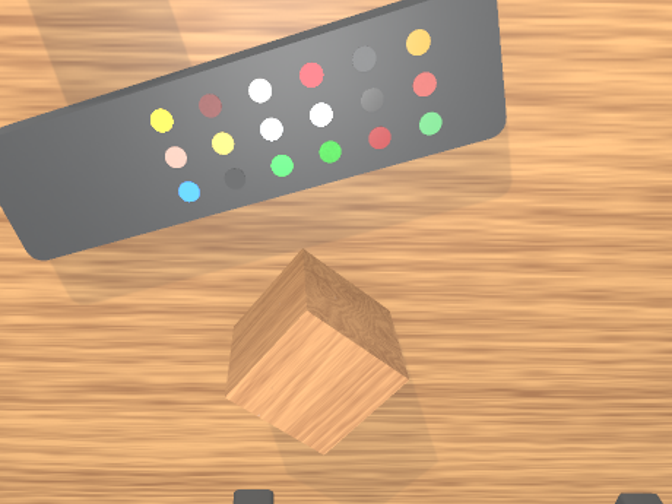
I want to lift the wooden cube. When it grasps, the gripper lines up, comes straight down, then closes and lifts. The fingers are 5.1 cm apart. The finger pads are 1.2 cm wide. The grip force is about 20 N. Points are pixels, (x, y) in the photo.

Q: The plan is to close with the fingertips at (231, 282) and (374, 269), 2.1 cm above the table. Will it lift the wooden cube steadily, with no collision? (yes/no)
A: no
